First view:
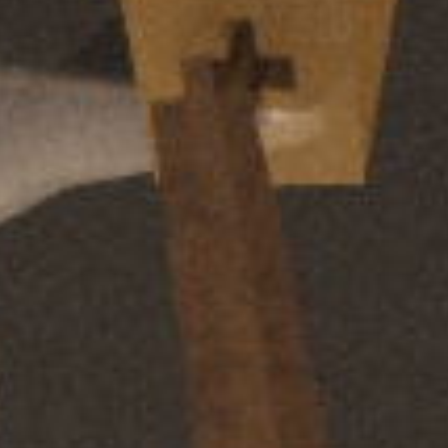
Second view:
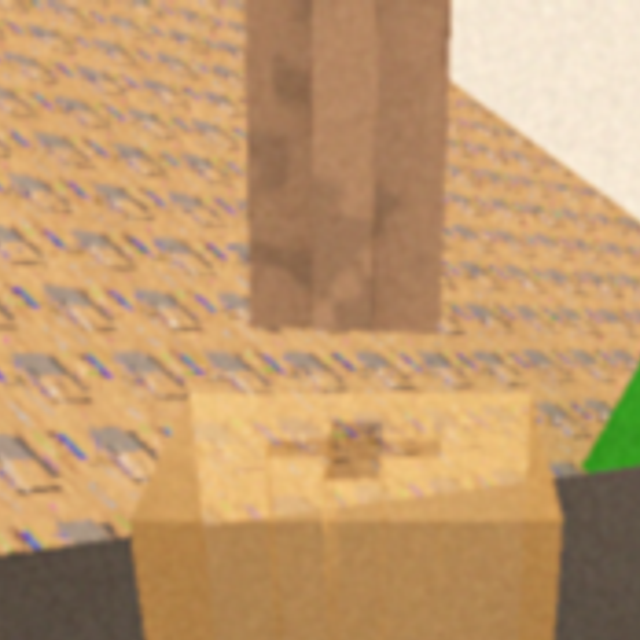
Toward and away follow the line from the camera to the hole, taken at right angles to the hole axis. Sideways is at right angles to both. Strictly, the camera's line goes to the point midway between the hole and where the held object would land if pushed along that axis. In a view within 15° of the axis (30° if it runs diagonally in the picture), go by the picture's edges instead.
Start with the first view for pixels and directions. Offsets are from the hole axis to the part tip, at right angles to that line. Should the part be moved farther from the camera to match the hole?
No
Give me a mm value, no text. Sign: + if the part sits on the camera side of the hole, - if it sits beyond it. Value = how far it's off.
-1
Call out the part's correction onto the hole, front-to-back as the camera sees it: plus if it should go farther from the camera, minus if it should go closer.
-1 mm
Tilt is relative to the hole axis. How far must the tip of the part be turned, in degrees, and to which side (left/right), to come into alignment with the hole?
13 degrees, right
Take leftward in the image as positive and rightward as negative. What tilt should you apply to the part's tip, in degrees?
-13°
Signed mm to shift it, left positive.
-3 mm
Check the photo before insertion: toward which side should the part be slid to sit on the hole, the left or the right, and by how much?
The right, 3 mm
